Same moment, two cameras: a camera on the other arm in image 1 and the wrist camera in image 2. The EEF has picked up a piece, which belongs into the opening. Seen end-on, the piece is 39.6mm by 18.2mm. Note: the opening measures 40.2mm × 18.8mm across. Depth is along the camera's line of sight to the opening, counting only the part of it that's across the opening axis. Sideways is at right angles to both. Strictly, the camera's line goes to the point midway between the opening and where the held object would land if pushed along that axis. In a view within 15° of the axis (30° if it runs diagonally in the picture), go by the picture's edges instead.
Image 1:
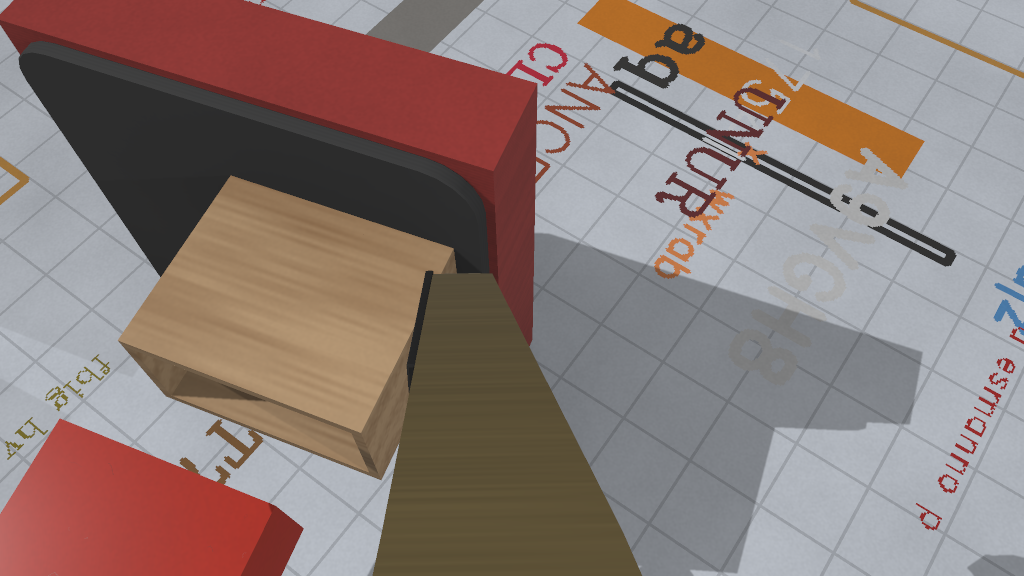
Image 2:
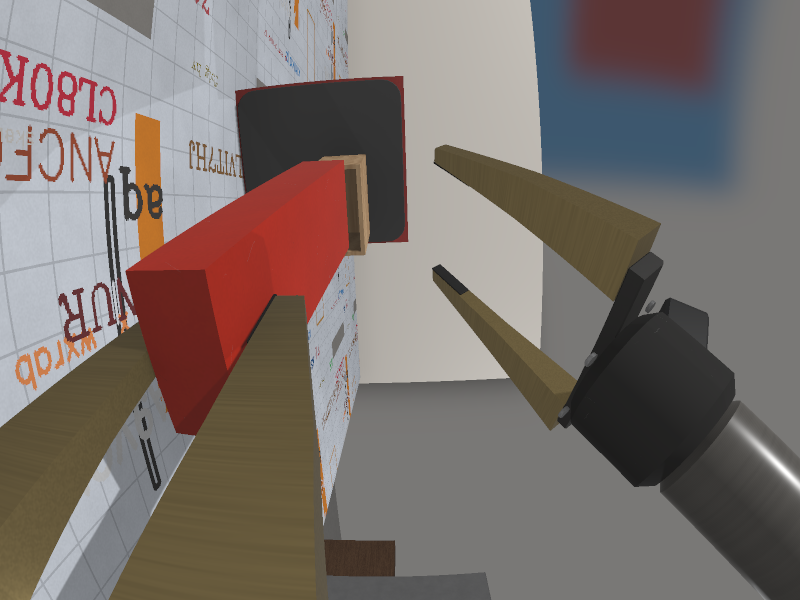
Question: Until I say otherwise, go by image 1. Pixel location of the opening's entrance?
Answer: (254, 412)
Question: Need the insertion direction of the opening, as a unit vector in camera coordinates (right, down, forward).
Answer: [0.37, -0.80, 0.47]
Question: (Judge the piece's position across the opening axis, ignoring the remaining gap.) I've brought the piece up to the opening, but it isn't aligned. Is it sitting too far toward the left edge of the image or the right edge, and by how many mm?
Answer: The left edge, 4.6 mm
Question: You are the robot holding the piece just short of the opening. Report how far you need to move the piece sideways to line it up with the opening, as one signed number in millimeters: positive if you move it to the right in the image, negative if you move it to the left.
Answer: +4.6 mm
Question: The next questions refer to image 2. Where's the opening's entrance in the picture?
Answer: (338, 211)
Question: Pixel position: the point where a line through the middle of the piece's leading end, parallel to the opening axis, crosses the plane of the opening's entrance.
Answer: (330, 198)
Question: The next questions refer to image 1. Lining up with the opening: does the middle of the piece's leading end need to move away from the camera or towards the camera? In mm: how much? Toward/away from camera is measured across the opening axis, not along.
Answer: towards, 5.8 mm
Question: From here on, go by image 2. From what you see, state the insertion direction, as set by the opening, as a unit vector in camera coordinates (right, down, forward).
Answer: [0.00, -0.43, 0.90]
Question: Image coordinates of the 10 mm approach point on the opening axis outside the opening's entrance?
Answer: (335, 217)
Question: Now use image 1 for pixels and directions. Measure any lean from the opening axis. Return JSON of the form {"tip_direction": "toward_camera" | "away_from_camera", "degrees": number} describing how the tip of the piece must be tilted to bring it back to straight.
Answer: {"tip_direction": "away_from_camera", "degrees": 4.1}
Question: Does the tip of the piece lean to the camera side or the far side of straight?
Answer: It leans to the camera side, by 4.1°.
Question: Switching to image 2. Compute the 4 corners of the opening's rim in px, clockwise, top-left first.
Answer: (315, 171), (355, 168), (361, 251), (322, 252)
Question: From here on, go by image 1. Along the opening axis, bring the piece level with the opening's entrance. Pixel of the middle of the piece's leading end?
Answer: (225, 407)
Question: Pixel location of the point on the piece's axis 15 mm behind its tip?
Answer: (138, 561)
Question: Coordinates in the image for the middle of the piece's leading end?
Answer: (185, 475)
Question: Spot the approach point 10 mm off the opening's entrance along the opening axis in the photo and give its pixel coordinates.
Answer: (223, 466)
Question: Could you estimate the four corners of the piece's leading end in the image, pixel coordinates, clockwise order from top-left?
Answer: (59, 418), (275, 505), (303, 528), (108, 448)
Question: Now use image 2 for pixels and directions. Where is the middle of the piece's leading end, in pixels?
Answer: (326, 205)
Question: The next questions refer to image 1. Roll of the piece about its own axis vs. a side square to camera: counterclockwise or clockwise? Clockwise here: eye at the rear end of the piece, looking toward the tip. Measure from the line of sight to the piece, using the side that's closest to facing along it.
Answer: counterclockwise
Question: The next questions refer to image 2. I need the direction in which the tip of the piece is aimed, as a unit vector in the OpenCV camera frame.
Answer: [0.08, -0.43, 0.90]
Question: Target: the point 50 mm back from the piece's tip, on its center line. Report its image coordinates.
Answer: (292, 240)
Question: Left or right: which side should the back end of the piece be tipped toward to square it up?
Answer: Right
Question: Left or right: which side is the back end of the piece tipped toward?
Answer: Left
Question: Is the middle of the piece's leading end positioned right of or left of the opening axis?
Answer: left
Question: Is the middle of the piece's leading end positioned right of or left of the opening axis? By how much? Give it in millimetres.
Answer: left, 6.4 mm
